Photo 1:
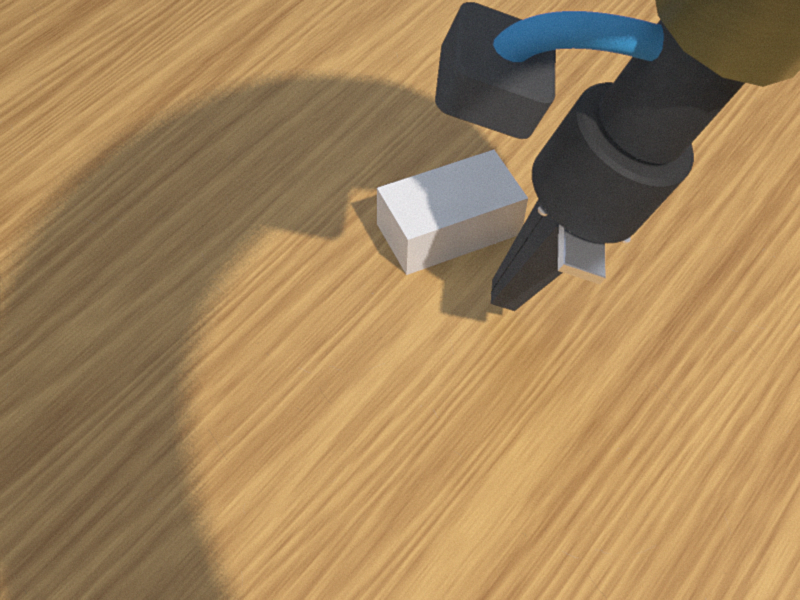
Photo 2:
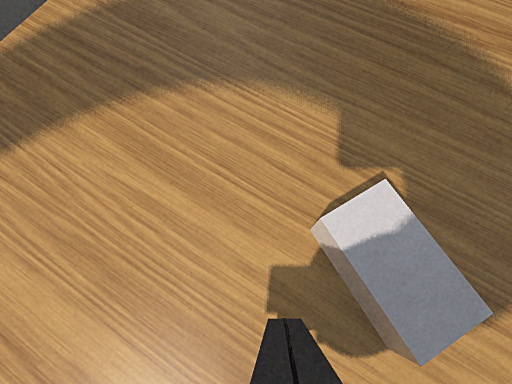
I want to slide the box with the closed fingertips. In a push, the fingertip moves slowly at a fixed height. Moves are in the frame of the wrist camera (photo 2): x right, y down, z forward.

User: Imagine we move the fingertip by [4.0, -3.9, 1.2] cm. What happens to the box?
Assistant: It slides, and turns clockwise by about 30° (seen from above).

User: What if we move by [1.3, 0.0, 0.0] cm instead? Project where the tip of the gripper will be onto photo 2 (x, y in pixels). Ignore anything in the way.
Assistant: [311, 331]
